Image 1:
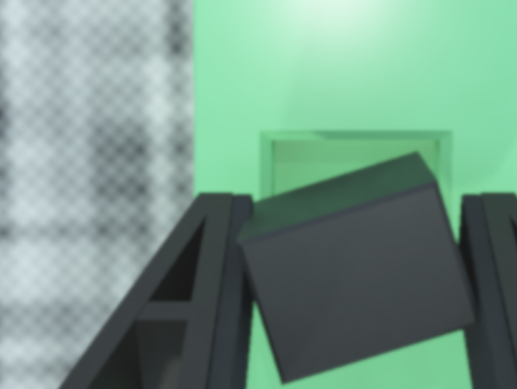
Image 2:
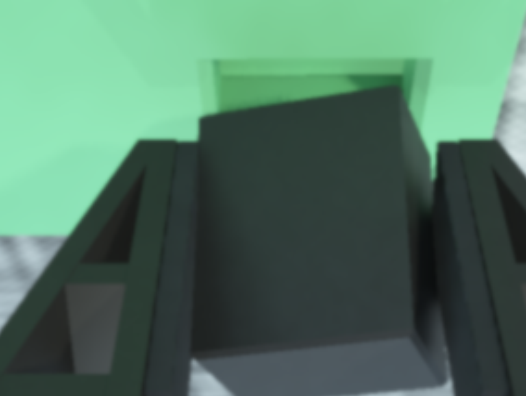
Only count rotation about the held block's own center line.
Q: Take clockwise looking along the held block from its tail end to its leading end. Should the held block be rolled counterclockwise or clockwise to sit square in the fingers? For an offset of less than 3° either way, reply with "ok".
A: clockwise
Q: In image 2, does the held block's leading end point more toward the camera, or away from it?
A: away
